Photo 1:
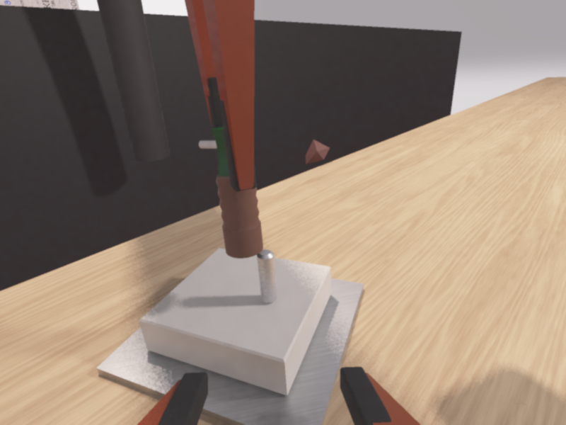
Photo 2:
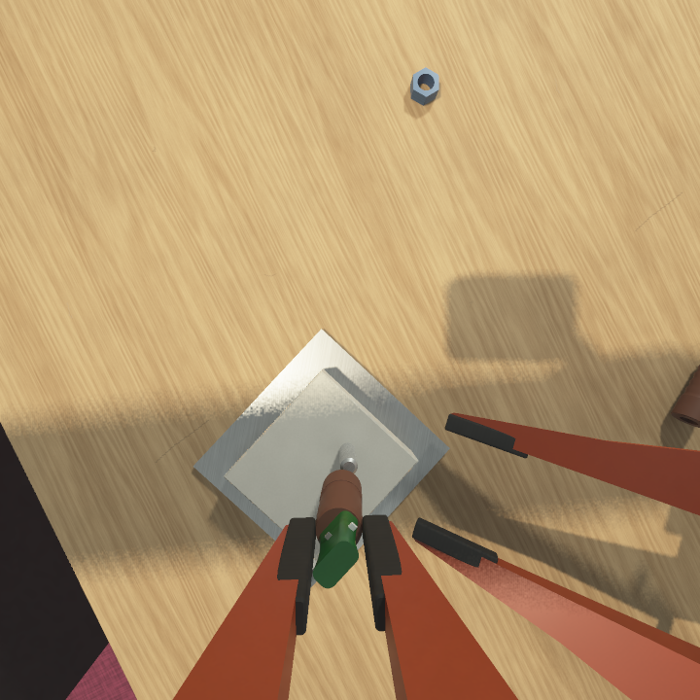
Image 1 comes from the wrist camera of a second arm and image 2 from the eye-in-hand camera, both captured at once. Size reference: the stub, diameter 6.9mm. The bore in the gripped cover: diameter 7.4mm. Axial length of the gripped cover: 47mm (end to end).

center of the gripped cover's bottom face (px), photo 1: x=244, y=249
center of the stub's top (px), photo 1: x=265, y=252
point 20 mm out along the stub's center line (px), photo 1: x=260, y=206
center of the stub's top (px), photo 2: x=349, y=467
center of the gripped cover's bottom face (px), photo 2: x=341, y=489
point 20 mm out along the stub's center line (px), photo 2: x=351, y=488
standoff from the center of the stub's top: 1.7 mm
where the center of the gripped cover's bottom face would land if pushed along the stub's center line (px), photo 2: x=341, y=487
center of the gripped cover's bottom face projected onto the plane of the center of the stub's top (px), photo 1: x=245, y=253
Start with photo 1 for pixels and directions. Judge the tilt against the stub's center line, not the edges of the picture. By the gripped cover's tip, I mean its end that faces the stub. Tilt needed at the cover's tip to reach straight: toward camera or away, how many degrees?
Away, 3°
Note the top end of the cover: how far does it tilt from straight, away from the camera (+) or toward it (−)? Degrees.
3°
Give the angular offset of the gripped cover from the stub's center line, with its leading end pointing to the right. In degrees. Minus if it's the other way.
0
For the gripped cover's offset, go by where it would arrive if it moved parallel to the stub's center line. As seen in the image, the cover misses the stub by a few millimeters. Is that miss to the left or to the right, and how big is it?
To the left, 7.9 mm
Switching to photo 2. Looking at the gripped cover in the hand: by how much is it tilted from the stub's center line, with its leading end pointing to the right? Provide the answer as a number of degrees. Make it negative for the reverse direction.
+3
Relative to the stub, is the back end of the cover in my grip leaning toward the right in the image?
No
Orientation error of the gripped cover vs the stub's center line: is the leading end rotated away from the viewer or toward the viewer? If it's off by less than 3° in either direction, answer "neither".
neither
